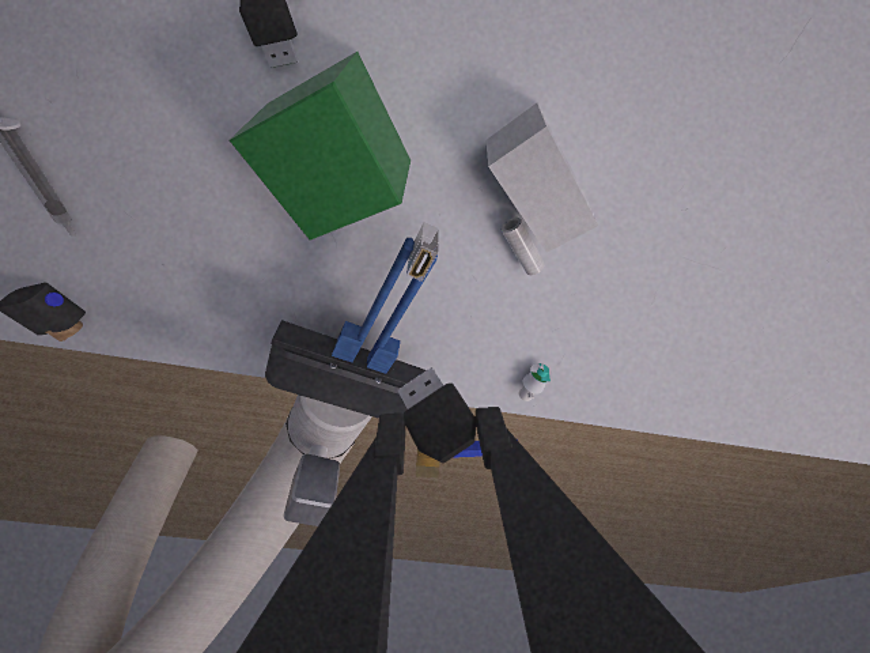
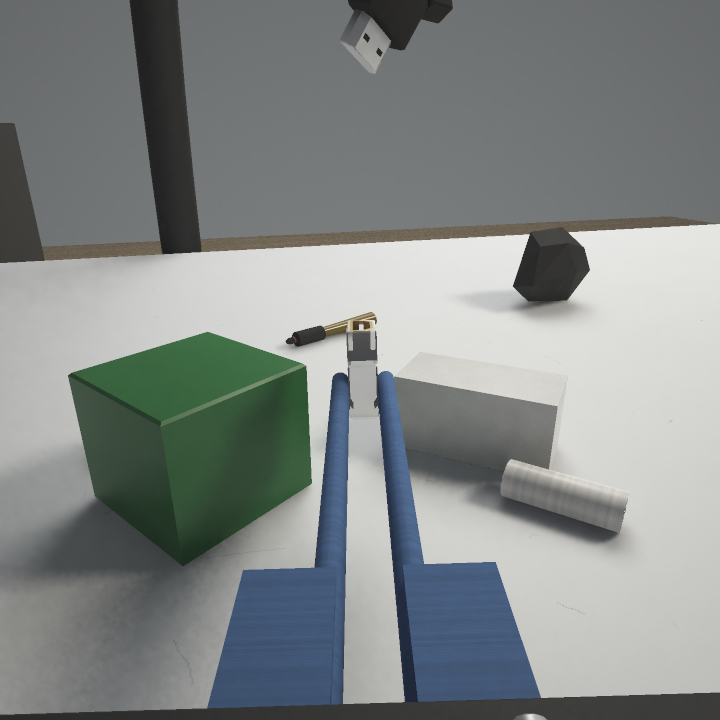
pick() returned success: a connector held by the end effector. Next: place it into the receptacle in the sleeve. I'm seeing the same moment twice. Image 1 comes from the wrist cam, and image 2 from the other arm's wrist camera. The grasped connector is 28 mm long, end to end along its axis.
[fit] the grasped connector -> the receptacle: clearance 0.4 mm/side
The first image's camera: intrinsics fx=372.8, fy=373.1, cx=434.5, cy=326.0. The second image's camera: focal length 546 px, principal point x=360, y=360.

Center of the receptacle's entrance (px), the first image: x=421, y=264
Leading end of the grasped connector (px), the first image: x=416, y=380
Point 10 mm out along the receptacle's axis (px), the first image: x=420, y=275
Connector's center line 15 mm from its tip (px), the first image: x=437, y=416
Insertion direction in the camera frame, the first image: [0.02, -0.65, 0.76]
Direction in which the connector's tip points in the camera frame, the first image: [-0.48, -0.70, 0.54]
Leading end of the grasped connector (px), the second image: x=359, y=58
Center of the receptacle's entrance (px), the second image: x=361, y=325
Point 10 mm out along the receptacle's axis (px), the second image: x=360, y=292
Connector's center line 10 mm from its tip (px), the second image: x=378, y=23
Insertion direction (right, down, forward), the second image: [0.03, 0.97, 0.25]
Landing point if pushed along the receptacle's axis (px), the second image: x=367, y=325
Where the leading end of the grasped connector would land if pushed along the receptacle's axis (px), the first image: x=424, y=267
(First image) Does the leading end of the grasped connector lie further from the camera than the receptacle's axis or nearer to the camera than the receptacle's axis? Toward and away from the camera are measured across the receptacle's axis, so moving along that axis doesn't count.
Further
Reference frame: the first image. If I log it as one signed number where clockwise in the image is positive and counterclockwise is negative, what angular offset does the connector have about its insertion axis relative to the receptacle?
42°
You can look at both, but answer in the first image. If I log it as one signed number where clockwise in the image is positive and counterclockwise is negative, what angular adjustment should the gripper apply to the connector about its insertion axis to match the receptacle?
-42°
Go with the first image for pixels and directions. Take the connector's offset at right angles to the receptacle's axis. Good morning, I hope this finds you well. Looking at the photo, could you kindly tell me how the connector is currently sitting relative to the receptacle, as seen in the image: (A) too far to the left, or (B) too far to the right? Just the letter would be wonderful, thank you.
B
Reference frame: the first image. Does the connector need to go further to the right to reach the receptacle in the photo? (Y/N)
N
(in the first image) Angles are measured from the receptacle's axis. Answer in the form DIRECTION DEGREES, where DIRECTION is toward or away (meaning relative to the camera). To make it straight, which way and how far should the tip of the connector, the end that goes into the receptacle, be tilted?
away 9
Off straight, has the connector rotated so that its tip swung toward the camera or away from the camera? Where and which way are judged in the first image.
Toward the camera
